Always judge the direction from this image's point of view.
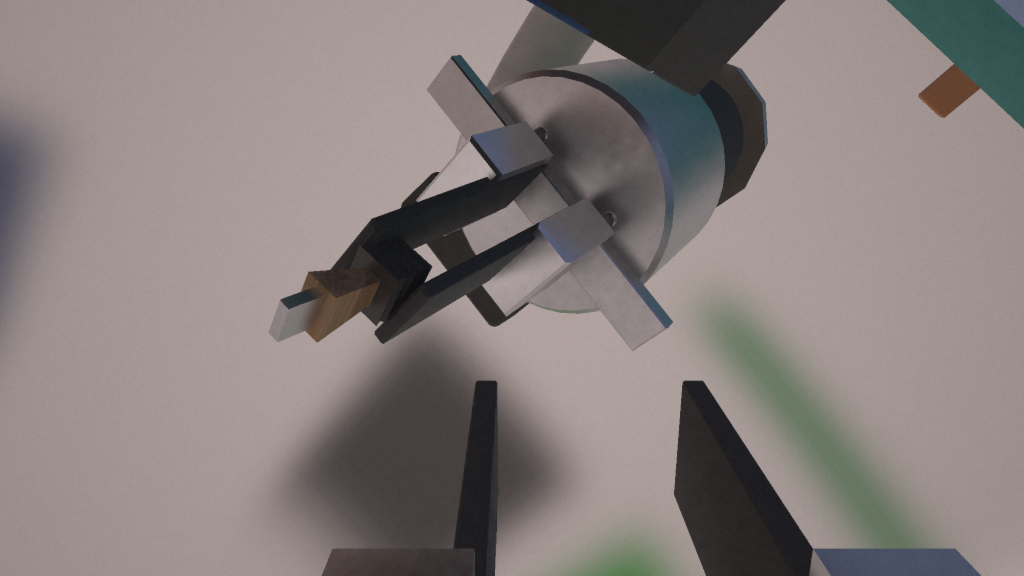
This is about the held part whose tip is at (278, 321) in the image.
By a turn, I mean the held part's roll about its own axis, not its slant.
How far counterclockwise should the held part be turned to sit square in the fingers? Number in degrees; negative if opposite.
-15.2
